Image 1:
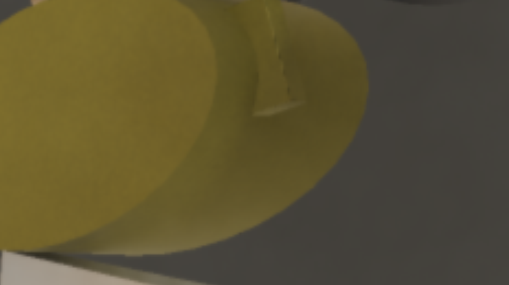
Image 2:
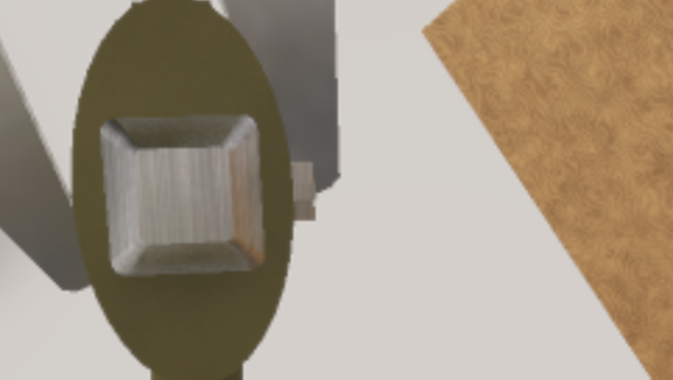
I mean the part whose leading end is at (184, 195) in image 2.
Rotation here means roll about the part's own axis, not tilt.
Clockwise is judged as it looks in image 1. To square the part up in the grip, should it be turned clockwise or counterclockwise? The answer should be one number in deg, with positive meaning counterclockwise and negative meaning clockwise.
-20
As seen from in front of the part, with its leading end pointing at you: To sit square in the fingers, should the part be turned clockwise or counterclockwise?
Counterclockwise
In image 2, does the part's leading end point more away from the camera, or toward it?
Toward
